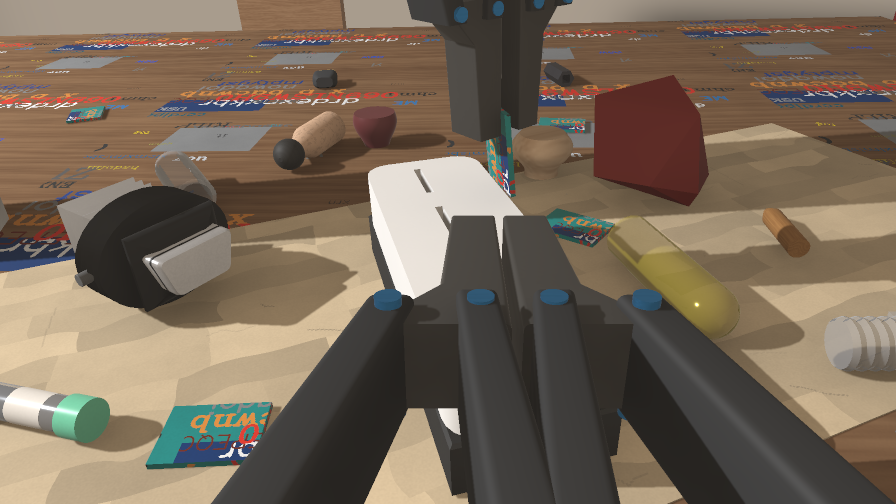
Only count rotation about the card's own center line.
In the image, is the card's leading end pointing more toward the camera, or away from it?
away
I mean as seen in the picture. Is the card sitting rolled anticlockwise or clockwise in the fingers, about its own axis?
clockwise
